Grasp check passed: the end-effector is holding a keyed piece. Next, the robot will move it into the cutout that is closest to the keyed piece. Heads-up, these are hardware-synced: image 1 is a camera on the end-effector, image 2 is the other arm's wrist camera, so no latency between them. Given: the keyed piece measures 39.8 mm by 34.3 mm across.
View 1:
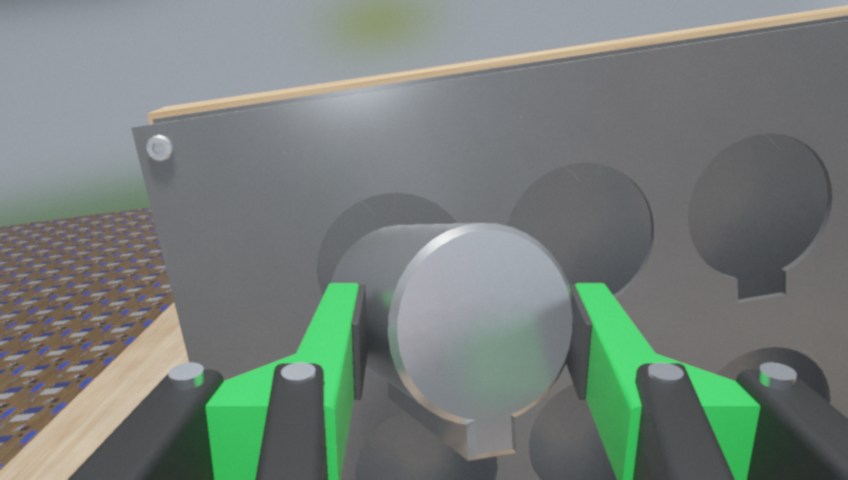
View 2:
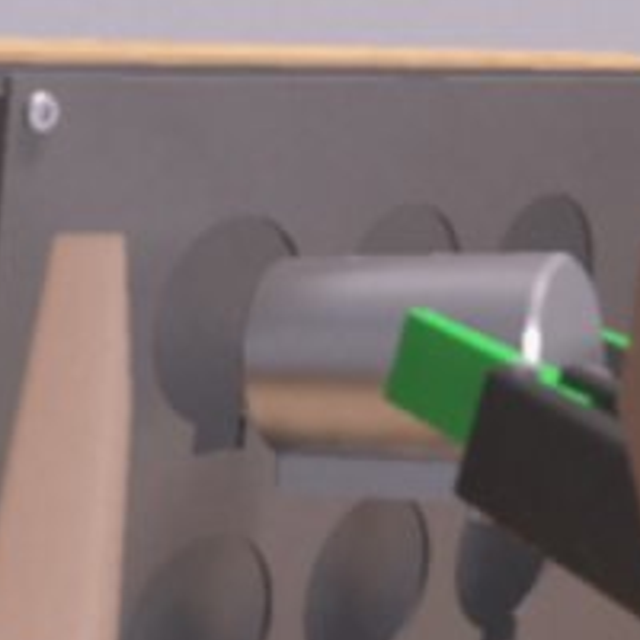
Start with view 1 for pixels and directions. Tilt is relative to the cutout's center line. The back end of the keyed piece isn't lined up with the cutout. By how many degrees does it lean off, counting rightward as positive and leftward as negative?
+15.3°

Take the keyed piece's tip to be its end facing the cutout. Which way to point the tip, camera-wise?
Toward the camera.

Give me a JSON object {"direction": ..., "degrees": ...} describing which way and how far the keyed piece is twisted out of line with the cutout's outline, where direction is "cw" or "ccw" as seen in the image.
{"direction": "cw", "degrees": 7.7}

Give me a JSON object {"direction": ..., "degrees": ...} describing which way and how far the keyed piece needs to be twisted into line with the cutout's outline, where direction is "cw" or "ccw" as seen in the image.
{"direction": "ccw", "degrees": 7.7}

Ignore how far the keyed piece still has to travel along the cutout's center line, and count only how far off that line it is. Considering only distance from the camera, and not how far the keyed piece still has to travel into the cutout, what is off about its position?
It is too far from the camera

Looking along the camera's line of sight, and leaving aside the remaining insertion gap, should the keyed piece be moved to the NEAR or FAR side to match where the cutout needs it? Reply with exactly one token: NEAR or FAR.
NEAR
